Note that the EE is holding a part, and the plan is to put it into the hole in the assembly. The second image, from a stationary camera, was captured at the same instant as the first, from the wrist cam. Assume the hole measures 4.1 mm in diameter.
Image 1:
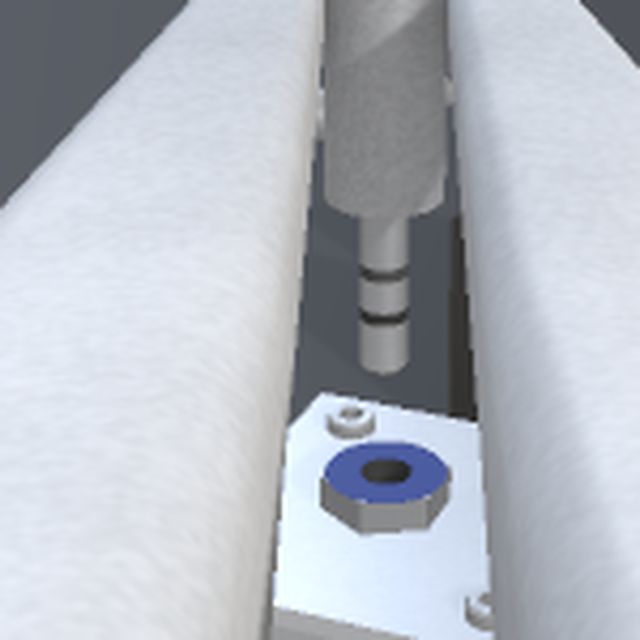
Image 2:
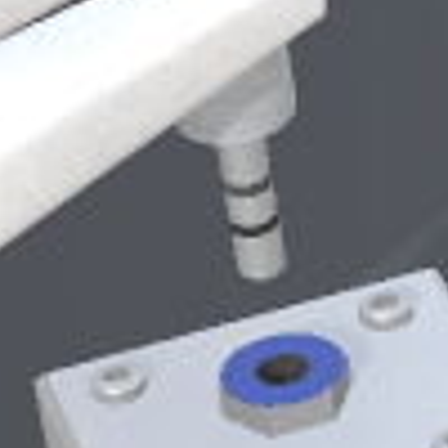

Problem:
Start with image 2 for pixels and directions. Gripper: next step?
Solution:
It's lined up and straight, so slide it straight in.
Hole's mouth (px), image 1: (386, 471)
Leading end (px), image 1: (383, 368)
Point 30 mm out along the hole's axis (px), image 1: (388, 101)
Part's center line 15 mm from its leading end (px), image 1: (384, 182)
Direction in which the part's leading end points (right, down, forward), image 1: [-0.01, 0.97, 0.24]
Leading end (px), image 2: (263, 271)
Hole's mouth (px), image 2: (282, 369)
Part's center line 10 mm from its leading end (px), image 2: (243, 157)
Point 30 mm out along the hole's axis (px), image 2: (223, 26)
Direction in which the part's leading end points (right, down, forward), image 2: [0.14, 0.80, 0.59]
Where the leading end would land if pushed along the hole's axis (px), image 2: (279, 368)
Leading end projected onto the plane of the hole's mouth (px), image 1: (382, 472)
